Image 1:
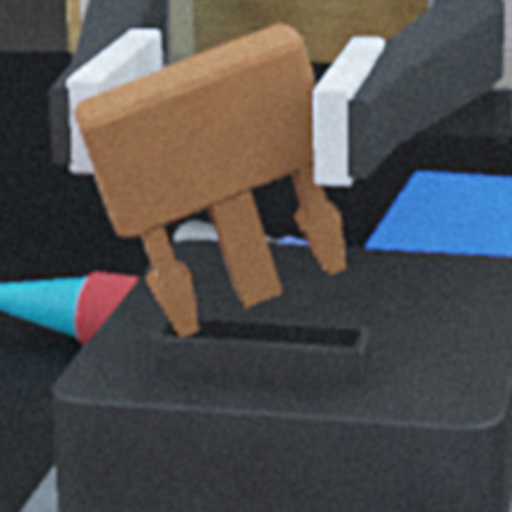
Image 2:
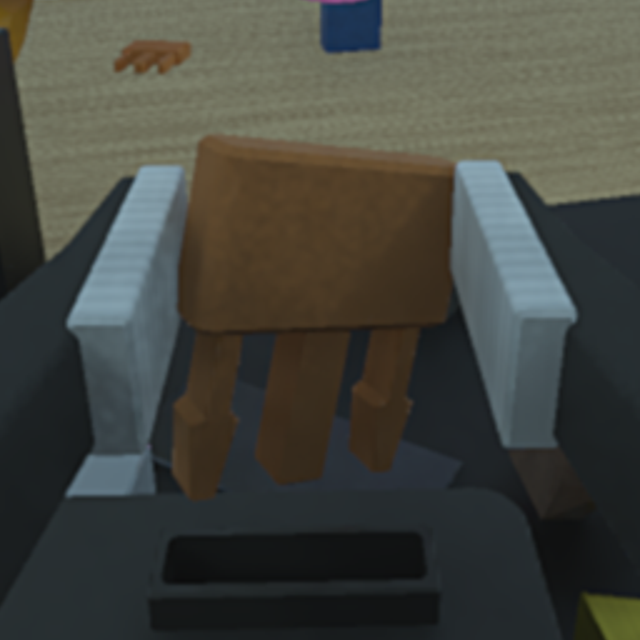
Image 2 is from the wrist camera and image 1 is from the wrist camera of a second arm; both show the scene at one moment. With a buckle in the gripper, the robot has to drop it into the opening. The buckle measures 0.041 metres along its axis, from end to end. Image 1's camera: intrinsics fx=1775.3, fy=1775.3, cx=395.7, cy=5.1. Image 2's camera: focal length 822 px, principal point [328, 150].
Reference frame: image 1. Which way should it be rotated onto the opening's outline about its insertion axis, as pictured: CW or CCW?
CW
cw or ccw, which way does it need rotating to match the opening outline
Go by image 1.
cw
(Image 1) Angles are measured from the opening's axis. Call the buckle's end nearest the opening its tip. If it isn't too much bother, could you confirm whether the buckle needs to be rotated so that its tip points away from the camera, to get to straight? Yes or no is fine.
No
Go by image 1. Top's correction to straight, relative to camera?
12° away from the camera.
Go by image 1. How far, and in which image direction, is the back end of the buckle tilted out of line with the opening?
14° to the left
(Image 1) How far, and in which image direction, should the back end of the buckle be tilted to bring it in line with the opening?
14° to the right
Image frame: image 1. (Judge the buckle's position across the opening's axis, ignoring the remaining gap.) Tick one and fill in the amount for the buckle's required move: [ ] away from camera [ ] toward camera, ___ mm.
Away from camera, 5.2 mm
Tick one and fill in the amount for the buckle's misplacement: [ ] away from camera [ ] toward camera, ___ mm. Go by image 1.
Toward camera, 5.2 mm
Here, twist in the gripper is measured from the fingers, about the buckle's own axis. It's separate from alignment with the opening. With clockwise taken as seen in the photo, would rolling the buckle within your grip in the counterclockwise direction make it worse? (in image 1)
Yes
